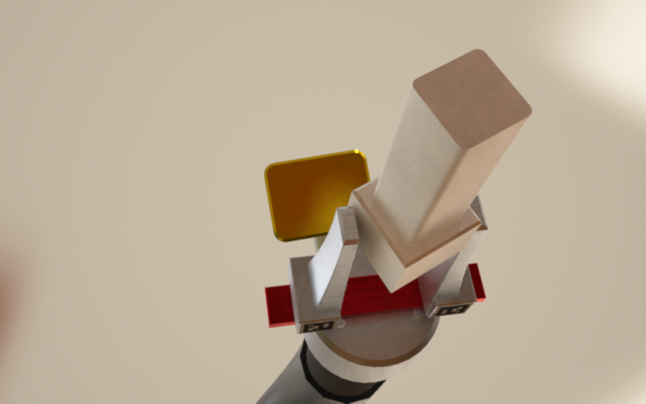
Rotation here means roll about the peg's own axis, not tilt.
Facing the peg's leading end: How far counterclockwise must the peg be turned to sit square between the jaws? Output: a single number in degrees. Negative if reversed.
-24
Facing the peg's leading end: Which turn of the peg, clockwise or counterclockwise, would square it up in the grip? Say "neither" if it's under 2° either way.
clockwise
